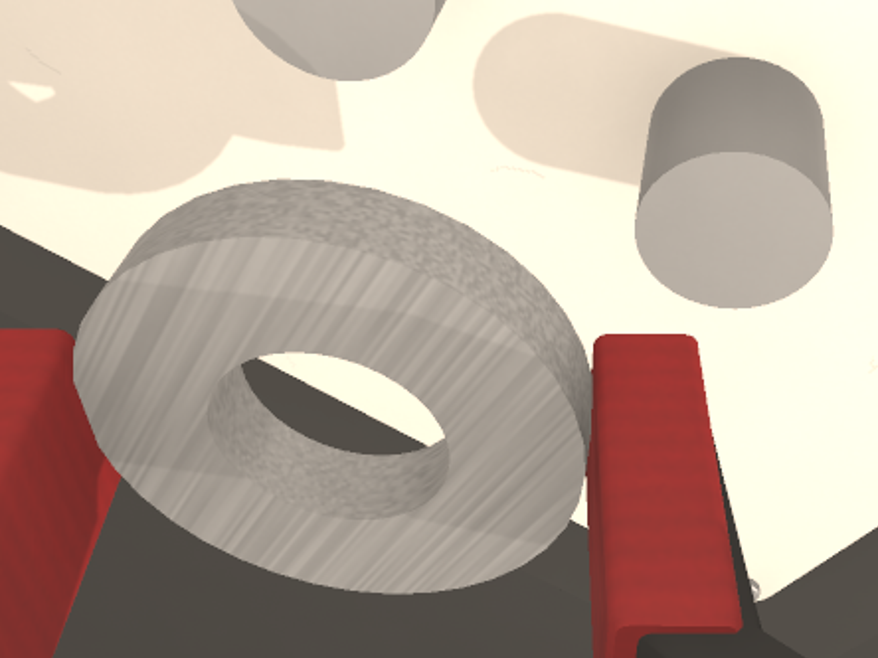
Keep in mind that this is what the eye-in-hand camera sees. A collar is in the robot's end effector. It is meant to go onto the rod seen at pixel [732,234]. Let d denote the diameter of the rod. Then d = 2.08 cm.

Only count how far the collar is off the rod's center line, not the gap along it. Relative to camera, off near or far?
Far

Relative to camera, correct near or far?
Near

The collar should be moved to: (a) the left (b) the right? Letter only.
b

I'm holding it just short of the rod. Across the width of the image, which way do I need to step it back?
To the right.
